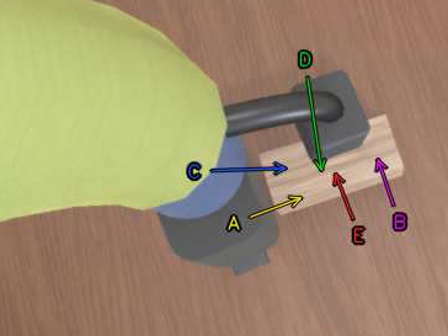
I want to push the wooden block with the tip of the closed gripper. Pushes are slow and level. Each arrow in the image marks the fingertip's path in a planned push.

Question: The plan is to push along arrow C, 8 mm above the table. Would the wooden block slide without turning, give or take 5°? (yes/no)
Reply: yes
